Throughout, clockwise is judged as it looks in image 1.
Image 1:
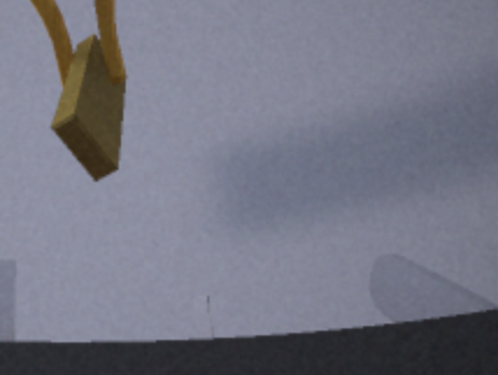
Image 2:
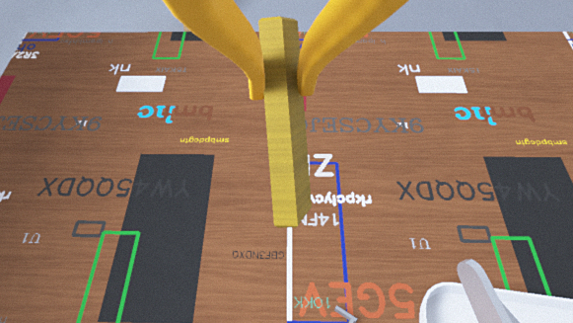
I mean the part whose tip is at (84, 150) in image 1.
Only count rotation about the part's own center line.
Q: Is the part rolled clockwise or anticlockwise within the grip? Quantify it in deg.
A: anticlockwise, 20°
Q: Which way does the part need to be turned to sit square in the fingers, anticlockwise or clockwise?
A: clockwise
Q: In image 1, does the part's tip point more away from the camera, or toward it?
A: toward
